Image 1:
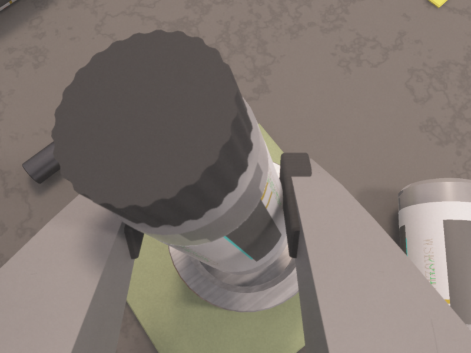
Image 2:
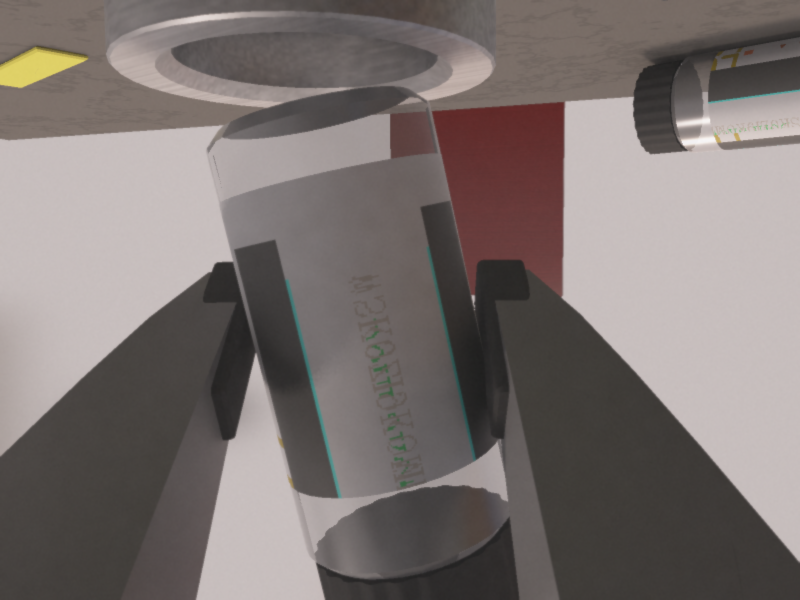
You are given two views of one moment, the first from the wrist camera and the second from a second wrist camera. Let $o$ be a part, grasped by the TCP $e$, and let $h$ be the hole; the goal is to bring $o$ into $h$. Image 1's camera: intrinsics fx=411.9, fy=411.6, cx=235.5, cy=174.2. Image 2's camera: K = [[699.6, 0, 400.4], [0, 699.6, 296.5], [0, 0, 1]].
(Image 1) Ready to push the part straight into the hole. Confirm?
Not yet. Swing the part's back end 12.2° to the right, pivoting on its leading end. Then guide it straight in.
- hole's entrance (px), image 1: (245, 229)
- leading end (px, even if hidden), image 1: (242, 224)
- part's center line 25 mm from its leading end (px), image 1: (222, 201)
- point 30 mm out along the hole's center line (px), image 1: (246, 206)
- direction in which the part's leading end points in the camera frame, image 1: [0.22, 0.34, 0.91]
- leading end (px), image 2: (316, 115)
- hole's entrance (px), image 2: (307, 75)
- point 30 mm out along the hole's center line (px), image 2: (312, 295)
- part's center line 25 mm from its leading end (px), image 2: (357, 292)
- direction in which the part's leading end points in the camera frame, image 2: [-0.22, -0.97, -0.11]
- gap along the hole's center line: 5.2 mm
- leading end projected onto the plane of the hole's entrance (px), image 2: (315, 76)
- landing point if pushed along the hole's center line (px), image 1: (242, 227)
